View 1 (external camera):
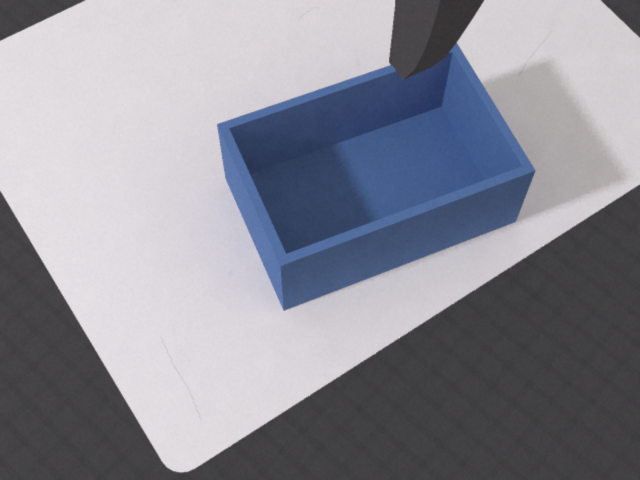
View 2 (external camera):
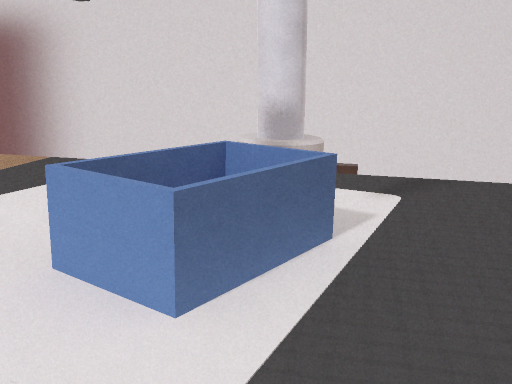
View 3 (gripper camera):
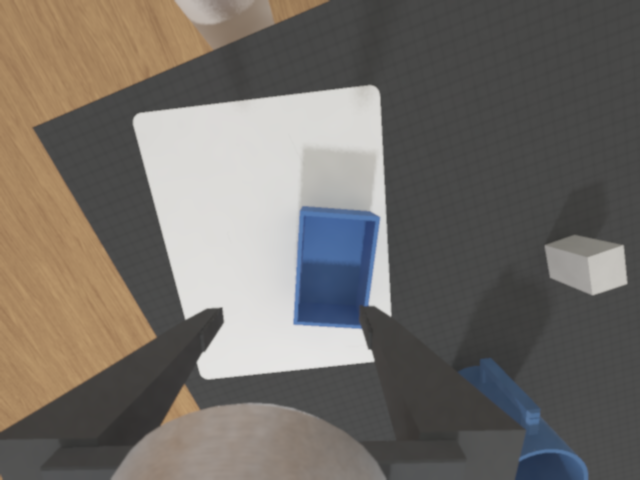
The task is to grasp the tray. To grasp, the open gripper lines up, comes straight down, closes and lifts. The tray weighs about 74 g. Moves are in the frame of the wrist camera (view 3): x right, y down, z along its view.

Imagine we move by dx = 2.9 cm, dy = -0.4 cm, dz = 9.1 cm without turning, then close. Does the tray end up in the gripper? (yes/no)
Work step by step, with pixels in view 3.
Open fingertips: (287, 283) and (373, 282)
Their height above the table: 2.7 cm
Way in: clear.
The fingers overlap it by 1.7 cm from their tips.
Width at the pads: 7.2 cm
Once gripped, the pads press on it about 5° from head-on.
Weight: about 74 g
Center of mass: (332, 264), 1.7 cm horizontally from the middle of where it's gripped
The pads can hold that.
Answer: yes

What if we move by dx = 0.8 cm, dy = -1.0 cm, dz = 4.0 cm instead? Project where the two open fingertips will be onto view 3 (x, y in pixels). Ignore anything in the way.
(253, 287) and (361, 286)

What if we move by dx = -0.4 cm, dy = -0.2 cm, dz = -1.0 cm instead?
(210, 315) and (354, 313)
